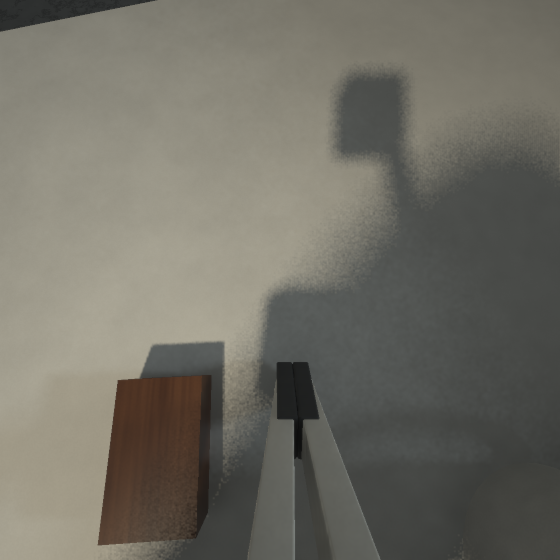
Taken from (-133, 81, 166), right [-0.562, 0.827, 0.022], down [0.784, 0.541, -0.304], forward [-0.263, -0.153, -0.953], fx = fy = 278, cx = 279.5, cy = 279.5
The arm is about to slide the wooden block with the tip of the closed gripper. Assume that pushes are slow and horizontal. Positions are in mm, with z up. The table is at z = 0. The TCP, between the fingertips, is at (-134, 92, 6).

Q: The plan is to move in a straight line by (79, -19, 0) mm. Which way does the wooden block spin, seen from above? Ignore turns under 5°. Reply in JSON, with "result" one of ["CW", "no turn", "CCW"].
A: {"result": "CW"}

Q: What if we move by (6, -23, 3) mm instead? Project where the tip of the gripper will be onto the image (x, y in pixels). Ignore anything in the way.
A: (249, 364)
